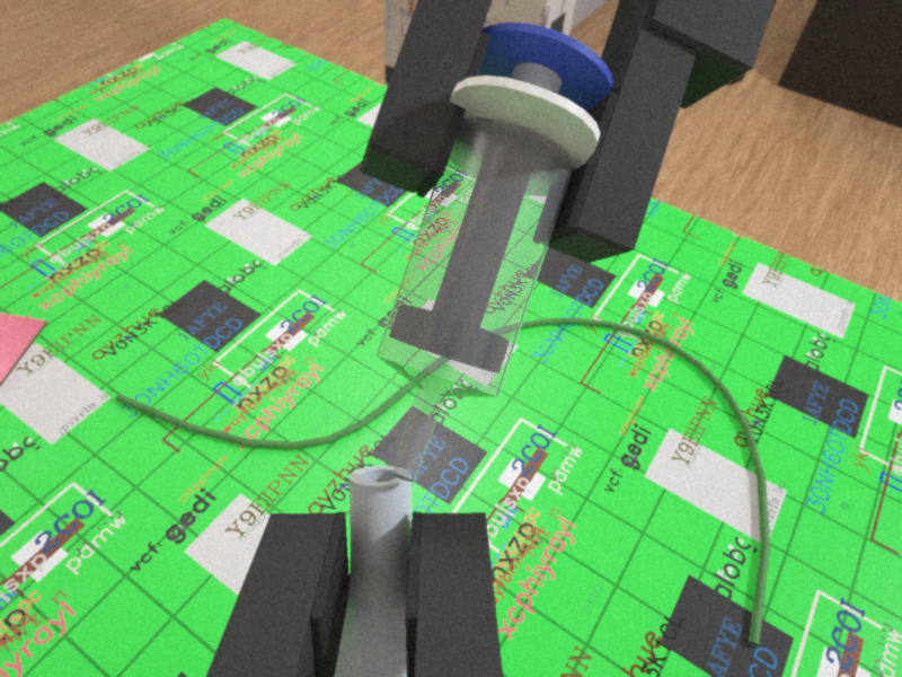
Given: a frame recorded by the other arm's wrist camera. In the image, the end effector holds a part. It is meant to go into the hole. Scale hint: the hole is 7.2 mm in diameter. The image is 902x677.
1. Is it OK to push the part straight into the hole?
No. Tilt the part's rear end 19° to the left and 9° toward the viewer, pivoting on its leading end. Move the part 4.2 mm to the left and 6.7 mm away from the viewer. Then push it straight in.
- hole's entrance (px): (380, 475)
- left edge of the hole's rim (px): (361, 475)
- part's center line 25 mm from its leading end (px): (446, 348)
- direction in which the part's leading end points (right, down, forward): [-0.32, 0.95, -0.07]
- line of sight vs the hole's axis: 71°
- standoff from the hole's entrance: 1.7 mm
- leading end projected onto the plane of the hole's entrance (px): (402, 486)
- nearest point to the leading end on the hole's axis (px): (380, 466)
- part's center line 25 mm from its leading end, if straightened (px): (402, 341)
